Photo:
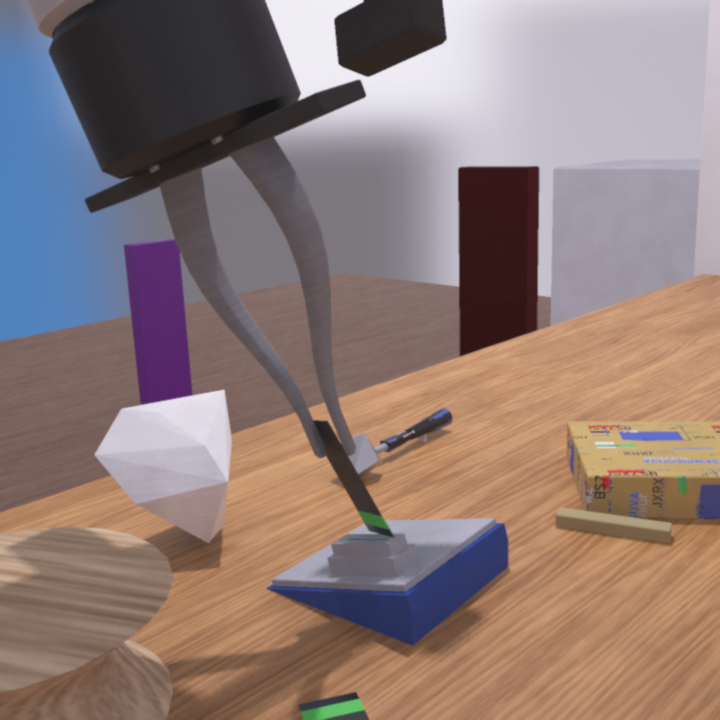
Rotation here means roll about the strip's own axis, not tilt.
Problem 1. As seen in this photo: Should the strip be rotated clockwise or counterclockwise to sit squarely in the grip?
Counterclockwise
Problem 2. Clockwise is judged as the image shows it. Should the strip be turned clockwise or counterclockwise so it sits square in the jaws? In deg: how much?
Counterclockwise, 22°
